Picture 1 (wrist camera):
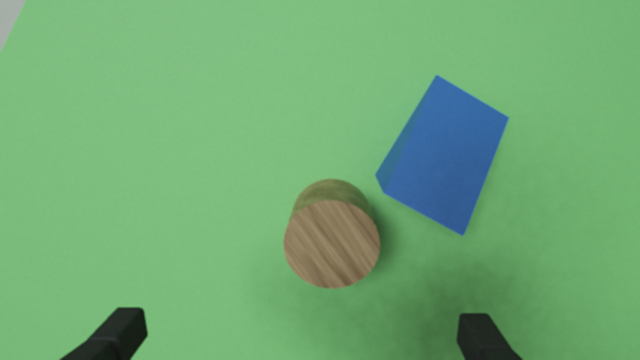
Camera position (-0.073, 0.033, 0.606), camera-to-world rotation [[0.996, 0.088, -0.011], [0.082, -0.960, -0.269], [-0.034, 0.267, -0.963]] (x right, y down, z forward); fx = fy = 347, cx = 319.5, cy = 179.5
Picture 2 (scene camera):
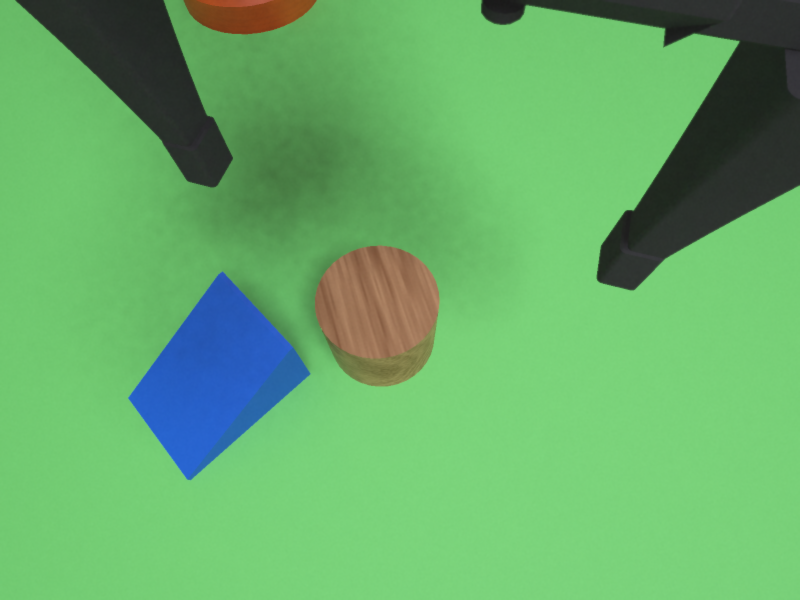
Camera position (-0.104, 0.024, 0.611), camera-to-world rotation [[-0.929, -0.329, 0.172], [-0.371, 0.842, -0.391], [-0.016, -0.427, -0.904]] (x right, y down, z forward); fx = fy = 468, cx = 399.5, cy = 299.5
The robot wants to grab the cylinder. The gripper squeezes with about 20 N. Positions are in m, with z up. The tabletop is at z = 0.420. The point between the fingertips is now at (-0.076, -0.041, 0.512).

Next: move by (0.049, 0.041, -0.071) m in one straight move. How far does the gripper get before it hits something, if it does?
All the way

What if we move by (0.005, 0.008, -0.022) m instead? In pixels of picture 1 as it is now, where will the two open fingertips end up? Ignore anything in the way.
(188, 265) and (453, 269)

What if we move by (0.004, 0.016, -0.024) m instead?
(187, 244) and (452, 247)

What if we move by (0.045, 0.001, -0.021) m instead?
(291, 294) and (558, 298)
